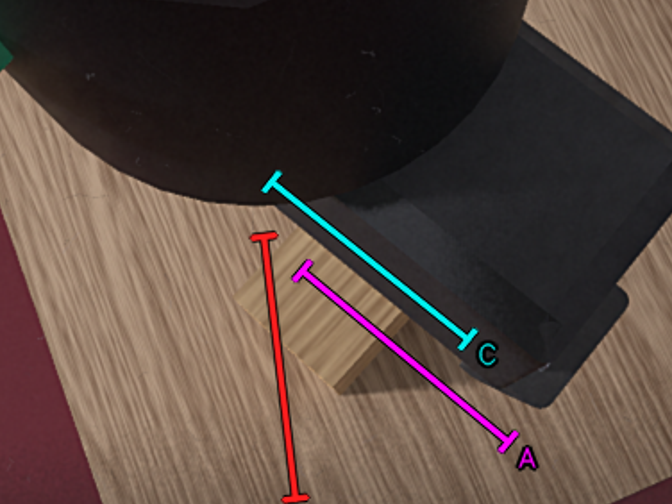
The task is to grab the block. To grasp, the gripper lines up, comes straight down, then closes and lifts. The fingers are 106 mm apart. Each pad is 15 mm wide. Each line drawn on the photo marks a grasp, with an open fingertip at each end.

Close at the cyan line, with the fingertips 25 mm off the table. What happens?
It's held firmly, and lifts cleanly.
